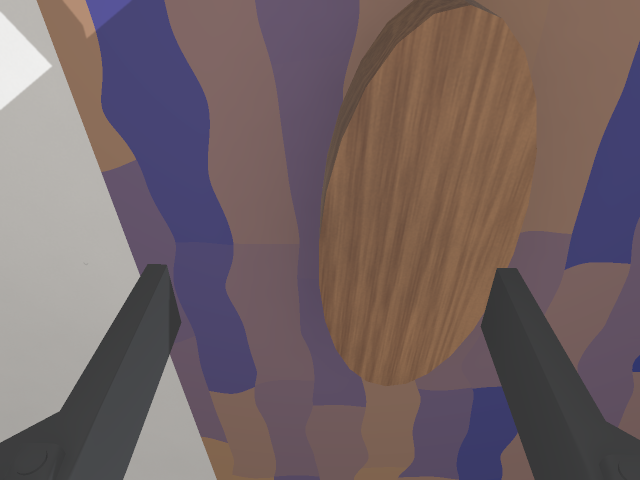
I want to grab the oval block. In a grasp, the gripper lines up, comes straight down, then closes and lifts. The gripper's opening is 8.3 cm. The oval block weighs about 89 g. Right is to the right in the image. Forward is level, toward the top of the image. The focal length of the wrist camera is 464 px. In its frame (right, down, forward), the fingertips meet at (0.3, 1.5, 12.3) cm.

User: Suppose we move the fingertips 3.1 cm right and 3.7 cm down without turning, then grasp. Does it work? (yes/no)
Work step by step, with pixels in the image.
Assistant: Open fingertips: (300, 221) and (554, 224)
Their height above the table: 1.0 cm
Way in: clear.
The fingers overlap it by 1.5 cm from their tips.
Width at the pads: 5.8 cm
Once gripped, the pads press on it head-on.
Weight: about 89 g
Center of mass: (411, 225), 0.1 cm horizontally from the middle of where it's gripped
The pads can hold that.
Answer: yes

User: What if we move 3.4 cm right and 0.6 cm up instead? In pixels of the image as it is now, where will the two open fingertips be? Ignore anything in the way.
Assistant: (301, 312) and (631, 317)

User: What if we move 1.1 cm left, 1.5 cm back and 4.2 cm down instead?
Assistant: (183, 247) and (414, 249)

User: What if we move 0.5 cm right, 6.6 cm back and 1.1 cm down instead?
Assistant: (229, 409) and (456, 413)

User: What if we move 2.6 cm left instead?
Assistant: (78, 293) and (388, 297)
